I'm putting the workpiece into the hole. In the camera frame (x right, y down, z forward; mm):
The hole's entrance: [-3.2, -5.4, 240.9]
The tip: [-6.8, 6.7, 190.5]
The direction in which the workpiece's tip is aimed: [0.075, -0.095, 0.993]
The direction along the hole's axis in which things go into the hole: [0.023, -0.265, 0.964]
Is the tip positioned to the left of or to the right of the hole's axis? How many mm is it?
2.4 mm left
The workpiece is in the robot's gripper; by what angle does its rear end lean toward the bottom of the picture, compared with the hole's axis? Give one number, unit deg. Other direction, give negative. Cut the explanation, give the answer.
-10
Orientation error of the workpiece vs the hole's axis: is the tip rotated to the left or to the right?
Right
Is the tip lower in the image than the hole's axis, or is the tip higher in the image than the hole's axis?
Higher
